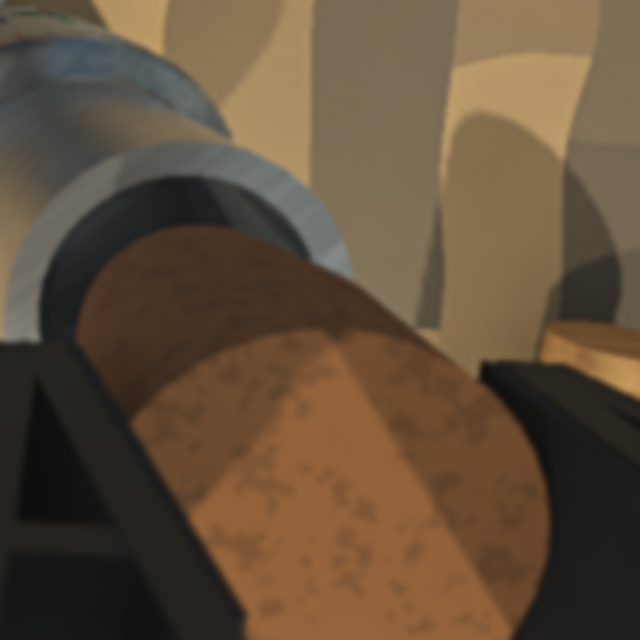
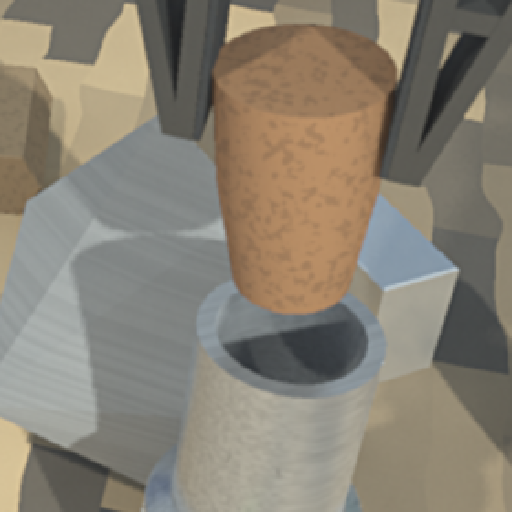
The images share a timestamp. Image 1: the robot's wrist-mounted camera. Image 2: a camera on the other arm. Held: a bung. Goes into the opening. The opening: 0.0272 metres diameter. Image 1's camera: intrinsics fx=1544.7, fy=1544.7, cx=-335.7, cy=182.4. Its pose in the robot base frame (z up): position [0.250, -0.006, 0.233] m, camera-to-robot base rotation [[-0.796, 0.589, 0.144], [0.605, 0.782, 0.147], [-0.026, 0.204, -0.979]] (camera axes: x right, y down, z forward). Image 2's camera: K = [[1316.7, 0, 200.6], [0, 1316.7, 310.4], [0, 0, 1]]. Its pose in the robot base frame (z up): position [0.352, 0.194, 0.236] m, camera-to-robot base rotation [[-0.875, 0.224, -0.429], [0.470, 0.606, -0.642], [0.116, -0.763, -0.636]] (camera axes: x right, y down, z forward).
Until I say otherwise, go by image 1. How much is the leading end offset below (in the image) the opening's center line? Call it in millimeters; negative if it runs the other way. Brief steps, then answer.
Leading end at (194, 334), opening at (178, 311)
Gap along the axis ≈ 11.3 mm
Pushed straight in, it lands at (158, 299)
Its miss has a component of 12.3 px toward the top of the picture
Scale that way ≈ 9.94 px/mm
Offset = 12.3 / 9.94 = 1.2 mm
Final answer: -1.2
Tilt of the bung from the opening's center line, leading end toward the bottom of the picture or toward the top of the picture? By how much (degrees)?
2 deg up
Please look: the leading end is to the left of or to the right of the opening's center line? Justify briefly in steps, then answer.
Leading end at (194, 334), opening at (178, 311)
Gap along the axis ≈ 11.3 mm
Pushed straight in, it lands at (158, 299)
Its miss has a component of 20.5 px left
Scale that way ≈ 10.39 px/mm
Offset = 20.5 / 10.39 = 2.0 mm
Final answer: left
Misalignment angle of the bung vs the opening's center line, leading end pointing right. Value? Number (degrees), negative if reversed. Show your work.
Leading end at (194, 334)
30 mm back along its center line: (277, 470)
If it were straight, that would be at (325, 461)
The difference has a component of 46.4 px left
At about 14.23 px/mm, that's 46.4 / 14.23 = 3.3 mm
Its back end leans asin(3.3 / 30) = 6° that way, so its leading end points right
Final answer: +6
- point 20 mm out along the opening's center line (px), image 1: (248, 379)
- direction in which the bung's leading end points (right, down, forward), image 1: [0.13, -0.23, 0.96]
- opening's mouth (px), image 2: (291, 331)
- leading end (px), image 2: (291, 275)
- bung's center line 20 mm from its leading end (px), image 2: (297, 178)
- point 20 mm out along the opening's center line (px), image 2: (311, 241)
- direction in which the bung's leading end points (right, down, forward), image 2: [0.00, 0.76, 0.65]
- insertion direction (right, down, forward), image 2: [-0.12, 0.76, 0.64]
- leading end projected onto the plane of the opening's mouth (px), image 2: (281, 325)
